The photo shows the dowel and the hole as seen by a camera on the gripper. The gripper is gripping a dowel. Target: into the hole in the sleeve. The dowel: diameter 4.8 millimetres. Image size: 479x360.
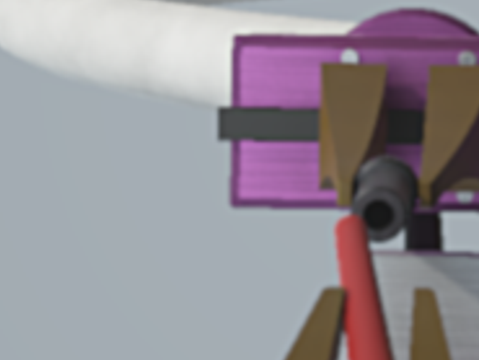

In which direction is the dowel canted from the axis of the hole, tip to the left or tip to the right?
Left
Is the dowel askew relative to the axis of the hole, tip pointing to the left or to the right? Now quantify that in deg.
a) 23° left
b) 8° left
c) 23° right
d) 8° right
b
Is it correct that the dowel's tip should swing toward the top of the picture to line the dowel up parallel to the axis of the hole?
No
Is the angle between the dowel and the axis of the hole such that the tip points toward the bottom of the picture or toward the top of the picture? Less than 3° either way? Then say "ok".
Up
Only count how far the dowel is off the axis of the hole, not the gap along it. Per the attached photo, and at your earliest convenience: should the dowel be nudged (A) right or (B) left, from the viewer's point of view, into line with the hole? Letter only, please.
A
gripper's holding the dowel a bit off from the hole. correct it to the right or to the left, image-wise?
to the right
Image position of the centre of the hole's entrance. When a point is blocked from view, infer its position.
(378, 215)
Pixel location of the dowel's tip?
(350, 229)
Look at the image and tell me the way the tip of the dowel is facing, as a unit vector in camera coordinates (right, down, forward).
[-0.13, -0.13, 0.98]
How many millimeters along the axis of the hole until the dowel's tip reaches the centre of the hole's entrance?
Hard to tell from nearly end-on: probably 0 to 11 mm. A side view would help.
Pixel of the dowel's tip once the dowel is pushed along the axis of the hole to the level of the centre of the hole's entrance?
(354, 220)
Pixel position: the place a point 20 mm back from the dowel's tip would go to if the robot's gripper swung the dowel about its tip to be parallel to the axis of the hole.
(336, 260)
